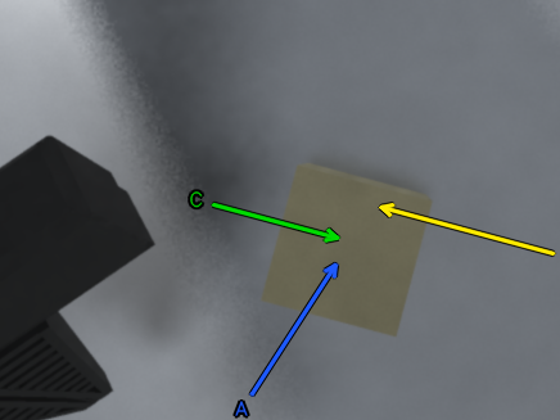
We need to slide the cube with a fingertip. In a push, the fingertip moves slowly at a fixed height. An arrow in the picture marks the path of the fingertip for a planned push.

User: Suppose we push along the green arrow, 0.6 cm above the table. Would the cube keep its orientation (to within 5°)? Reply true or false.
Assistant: true
